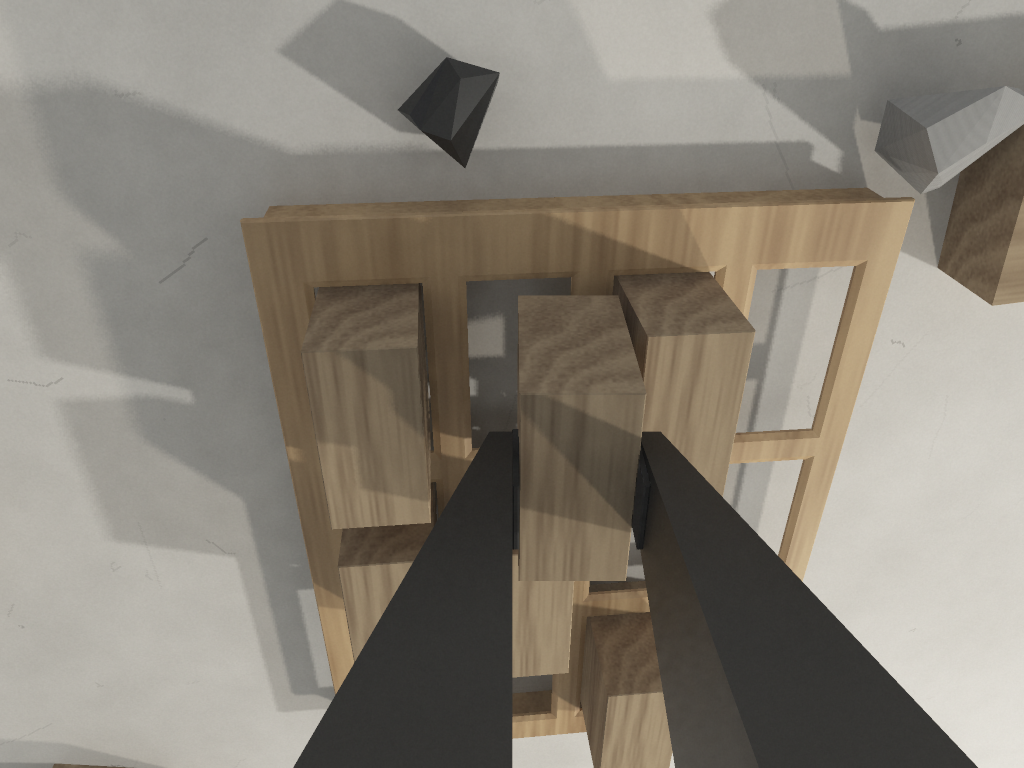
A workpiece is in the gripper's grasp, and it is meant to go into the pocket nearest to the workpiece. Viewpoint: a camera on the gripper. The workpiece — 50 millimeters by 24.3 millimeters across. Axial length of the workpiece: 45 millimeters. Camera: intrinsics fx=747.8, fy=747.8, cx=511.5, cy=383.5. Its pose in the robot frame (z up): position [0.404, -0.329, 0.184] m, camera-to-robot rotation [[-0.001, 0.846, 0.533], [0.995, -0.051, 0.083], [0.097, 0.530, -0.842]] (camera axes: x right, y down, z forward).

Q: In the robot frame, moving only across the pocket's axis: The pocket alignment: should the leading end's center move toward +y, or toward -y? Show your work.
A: Move to the right ≈ -10.7 mm, along [-0.23, 0.97, 0.00]
Move away from the viewer ≈ -3.4 mm, along [0.97, 0.23, 0.00]
y: -10.7 × 0.97 + -3.4 × 0.23 = -11.2 mm
Final answer: -y
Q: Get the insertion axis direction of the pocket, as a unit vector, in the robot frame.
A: [0.00, 0.00, -1.00]
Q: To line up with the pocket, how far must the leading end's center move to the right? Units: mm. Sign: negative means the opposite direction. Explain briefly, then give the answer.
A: Leading end at (564, 383), pocket at (519, 371)
Gap along the axis ≈ 5.6 mm
Pushed straight in, it lands at (561, 372)
Its miss has a component of 40.4 px to the right
Scale that way ≈ 3.77 px/mm
Offset = 40.4 / 3.77 = 10.7 mm
Final answer: -10.7
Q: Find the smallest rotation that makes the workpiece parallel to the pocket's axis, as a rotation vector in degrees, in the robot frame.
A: [-6, 1, 0]
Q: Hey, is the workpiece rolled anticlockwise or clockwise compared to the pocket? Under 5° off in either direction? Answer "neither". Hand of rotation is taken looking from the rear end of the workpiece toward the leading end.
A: neither
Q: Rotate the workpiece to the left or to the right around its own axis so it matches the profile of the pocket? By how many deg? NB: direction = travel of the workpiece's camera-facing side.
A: 0°
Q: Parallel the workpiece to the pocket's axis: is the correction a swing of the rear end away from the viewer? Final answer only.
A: yes
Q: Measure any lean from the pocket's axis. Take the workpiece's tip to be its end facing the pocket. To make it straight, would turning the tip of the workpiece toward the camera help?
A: Yes
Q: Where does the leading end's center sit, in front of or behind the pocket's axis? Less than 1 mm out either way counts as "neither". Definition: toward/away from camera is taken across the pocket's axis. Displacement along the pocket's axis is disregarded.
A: behind
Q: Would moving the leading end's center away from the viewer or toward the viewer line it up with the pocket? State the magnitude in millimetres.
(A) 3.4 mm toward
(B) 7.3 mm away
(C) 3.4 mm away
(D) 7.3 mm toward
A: A
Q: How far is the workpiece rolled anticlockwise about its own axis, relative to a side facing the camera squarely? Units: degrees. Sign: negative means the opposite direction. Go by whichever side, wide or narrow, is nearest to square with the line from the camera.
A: -8
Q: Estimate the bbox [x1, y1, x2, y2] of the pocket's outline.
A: [466, 278, 572, 452]
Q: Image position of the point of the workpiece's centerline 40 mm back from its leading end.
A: (575, 480)
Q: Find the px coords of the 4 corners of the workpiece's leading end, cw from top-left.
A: (517, 295), (618, 295), (604, 460), (517, 460)
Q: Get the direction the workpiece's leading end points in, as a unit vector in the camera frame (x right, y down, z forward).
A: [0.00, -0.52, 0.86]
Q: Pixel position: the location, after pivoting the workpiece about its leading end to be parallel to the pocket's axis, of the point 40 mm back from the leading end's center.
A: (593, 482)
